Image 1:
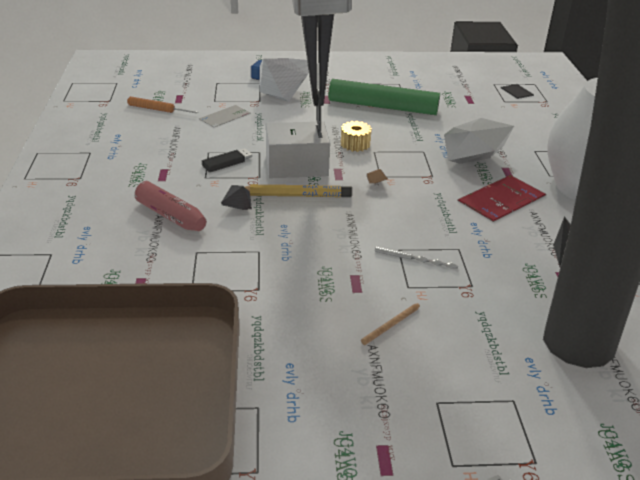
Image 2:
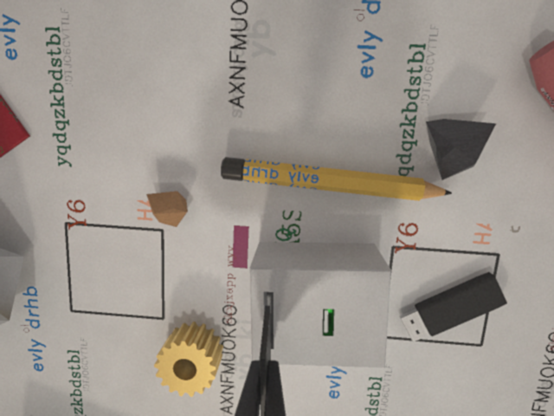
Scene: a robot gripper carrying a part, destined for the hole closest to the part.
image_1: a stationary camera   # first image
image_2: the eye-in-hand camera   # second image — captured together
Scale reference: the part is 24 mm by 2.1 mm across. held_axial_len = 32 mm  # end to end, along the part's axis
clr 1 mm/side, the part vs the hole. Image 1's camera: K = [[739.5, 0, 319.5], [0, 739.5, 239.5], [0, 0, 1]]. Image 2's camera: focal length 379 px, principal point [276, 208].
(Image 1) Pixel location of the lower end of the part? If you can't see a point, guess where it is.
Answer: [318, 126]
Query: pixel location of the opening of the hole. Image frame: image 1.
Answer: [319, 131]
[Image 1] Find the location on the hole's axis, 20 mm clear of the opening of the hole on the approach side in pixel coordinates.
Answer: [319, 111]
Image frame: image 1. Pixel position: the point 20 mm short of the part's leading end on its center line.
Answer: [318, 105]
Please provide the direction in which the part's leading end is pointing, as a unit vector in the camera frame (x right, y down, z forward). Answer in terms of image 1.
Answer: [0.01, 0.85, 0.53]
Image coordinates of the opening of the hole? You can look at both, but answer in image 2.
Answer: [268, 321]
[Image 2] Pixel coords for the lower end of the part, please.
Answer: [267, 331]
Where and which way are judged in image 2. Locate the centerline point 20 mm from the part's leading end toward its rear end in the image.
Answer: [265, 364]
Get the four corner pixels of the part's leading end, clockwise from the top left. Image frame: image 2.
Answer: [264, 305], [270, 305], [270, 357], [265, 356]
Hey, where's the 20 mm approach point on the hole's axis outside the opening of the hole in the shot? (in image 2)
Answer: [264, 348]
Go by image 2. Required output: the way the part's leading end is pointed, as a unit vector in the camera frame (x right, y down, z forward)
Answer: [0.02, -0.27, 0.96]
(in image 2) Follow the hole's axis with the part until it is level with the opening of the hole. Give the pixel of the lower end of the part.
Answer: [268, 326]
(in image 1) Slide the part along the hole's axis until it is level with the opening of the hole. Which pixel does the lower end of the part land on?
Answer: [318, 130]
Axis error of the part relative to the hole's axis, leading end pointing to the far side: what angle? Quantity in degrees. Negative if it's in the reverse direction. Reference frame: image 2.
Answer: -4
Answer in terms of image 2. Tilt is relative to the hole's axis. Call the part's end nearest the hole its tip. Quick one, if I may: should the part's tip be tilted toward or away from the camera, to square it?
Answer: Away
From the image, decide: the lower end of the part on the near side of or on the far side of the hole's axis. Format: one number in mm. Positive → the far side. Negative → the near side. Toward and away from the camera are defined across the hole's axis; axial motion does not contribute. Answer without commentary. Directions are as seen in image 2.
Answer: +2.3
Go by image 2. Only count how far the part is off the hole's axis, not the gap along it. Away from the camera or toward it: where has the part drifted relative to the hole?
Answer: Away from it
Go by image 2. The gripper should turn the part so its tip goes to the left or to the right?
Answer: So the tip goes to the right.
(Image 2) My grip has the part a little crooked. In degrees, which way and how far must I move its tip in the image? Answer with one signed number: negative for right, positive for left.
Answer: -3°
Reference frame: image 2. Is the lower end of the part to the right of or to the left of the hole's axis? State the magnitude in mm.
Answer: Right, 0.4 mm
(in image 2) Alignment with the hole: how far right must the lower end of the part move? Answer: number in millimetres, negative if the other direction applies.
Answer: -0.4
